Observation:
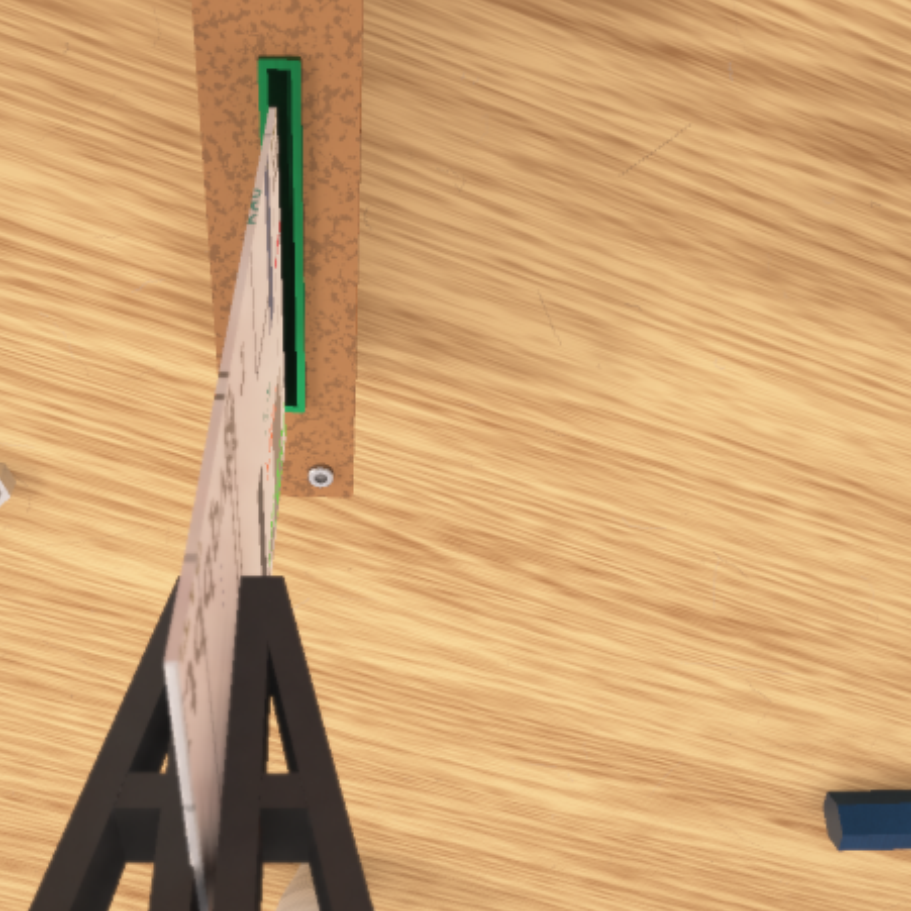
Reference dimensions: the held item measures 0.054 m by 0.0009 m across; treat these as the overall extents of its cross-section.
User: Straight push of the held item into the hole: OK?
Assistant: Yes. It's lined up and straight, so slide it straight in.
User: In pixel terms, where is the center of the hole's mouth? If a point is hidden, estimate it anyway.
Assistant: (283, 254)
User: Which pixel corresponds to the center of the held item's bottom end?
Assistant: (278, 288)
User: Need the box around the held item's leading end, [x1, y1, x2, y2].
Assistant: [269, 117, 285, 430]
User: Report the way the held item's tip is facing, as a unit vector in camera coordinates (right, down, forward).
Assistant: [0.04, -0.60, 0.80]
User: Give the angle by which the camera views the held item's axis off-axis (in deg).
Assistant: 33.1
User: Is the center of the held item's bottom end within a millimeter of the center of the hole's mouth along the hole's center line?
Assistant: no
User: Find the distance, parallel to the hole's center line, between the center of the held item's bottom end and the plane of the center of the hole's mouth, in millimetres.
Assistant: 9.3 mm
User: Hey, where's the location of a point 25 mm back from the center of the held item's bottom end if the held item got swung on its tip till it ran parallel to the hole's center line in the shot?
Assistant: (263, 399)
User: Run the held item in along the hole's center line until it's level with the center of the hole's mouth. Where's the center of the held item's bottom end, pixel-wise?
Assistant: (282, 254)
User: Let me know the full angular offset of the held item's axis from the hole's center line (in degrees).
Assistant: 0.5
